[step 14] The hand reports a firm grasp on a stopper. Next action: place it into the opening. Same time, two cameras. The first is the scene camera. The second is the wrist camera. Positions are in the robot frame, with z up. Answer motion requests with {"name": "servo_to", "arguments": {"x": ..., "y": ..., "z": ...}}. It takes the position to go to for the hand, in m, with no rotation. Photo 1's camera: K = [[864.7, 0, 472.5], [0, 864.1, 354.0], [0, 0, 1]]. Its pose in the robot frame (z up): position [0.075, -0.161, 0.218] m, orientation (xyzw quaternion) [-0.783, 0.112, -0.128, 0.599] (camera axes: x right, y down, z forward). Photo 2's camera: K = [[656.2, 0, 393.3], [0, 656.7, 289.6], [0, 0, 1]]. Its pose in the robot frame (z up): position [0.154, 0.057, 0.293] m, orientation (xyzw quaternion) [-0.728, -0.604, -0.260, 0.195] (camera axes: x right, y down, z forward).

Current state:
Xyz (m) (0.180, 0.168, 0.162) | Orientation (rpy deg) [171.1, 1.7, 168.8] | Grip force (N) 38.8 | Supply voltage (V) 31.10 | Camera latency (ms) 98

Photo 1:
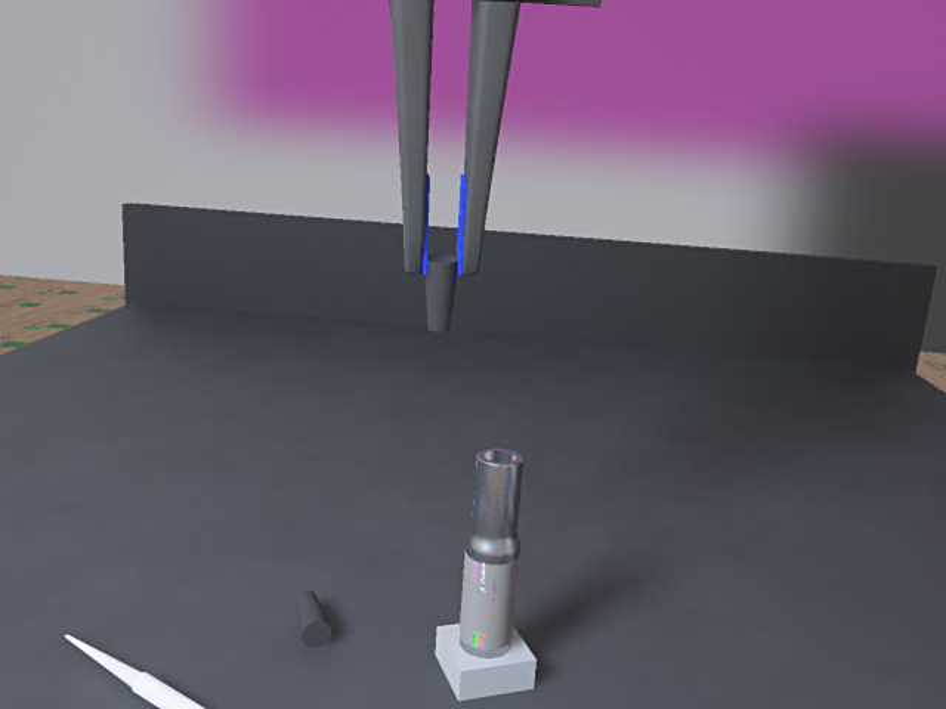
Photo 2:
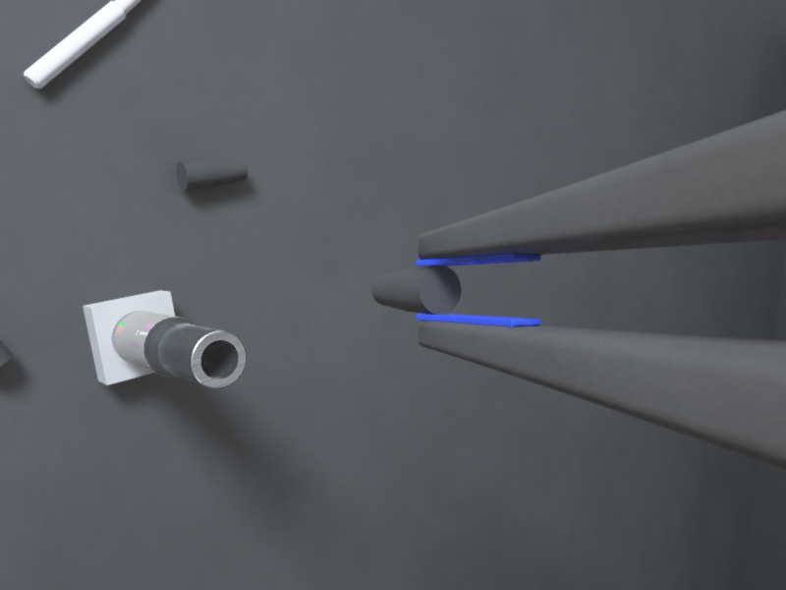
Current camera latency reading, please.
98 ms
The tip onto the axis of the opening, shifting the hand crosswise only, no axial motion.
{"name": "servo_to", "arguments": {"x": 0.197, "y": 0.132, "z": 0.162}}
